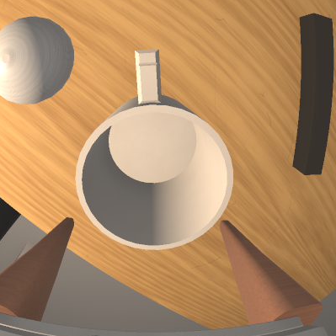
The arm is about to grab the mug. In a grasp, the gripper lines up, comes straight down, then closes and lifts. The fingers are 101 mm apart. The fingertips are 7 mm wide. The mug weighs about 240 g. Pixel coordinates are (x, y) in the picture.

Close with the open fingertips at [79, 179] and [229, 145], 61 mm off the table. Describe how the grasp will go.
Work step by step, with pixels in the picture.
Way in: clear.
The fingers overlap it by 32 mm from their tips.
Width at the pads: 82 mm
Once gripped, the pads press on it head-on.
Weight: about 240 g
Center of mass: [152, 147], 4 mm horizontally from the middle of where it's gripped
The pads can hold that.
Answer: It's held firmly, and lifts cleanly.
